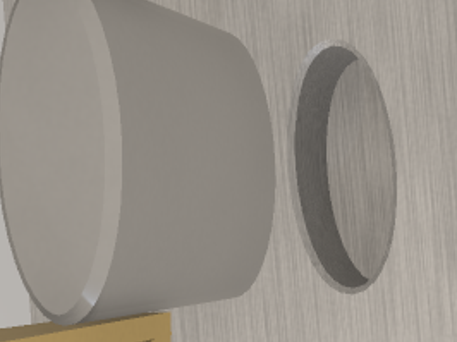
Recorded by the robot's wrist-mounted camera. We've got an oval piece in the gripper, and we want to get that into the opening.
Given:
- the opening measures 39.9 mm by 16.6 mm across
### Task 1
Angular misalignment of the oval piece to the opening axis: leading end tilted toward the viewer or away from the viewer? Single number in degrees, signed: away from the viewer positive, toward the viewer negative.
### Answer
+2

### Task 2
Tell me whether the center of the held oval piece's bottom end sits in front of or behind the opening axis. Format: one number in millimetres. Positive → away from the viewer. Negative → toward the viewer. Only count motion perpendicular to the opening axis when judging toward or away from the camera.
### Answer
+6.4

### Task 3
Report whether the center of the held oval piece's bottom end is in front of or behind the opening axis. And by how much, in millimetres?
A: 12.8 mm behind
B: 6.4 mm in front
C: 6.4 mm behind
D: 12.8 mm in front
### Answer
C

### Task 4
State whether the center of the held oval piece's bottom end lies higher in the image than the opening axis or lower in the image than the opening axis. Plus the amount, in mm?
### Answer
1.8 mm lower

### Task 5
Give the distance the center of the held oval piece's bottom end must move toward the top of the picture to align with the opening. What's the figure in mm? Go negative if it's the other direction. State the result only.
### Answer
+1.8

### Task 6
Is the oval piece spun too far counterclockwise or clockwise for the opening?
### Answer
Clockwise

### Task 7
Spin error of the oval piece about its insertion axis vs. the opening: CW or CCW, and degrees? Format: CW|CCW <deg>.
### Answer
CW 3
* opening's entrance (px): [341, 166]
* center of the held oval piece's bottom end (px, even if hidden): [230, 165]
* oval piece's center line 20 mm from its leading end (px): [162, 157]
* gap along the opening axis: 26.3 mm
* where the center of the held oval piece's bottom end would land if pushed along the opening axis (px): [303, 173]
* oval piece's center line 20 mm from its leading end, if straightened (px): [156, 157]
